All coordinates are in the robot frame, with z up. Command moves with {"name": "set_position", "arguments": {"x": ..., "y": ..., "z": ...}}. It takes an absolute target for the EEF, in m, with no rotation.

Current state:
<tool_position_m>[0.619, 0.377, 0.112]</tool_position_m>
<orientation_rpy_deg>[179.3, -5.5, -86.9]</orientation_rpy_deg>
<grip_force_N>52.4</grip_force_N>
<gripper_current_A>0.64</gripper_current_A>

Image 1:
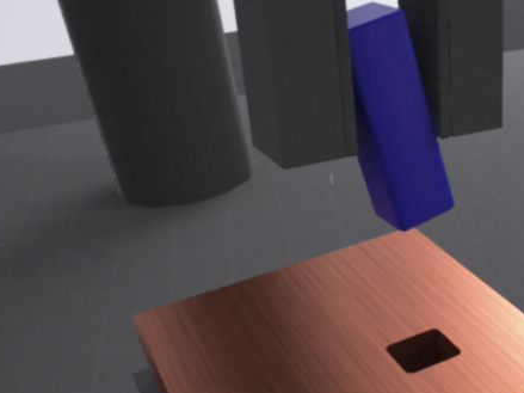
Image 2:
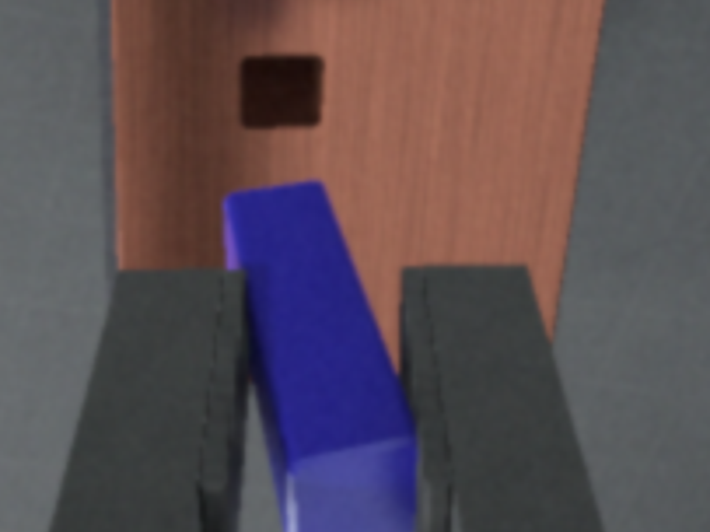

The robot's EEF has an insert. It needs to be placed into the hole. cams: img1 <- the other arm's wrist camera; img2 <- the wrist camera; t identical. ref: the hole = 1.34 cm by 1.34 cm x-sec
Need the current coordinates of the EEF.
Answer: [0.619, 0.377, 0.112]
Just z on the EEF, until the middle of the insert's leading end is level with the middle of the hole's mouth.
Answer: {"name": "set_position", "arguments": {"x": 0.619, "y": 0.377, "z": 0.079}}
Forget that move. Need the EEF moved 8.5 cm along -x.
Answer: {"name": "set_position", "arguments": {"x": 0.534, "y": 0.377, "z": 0.112}}
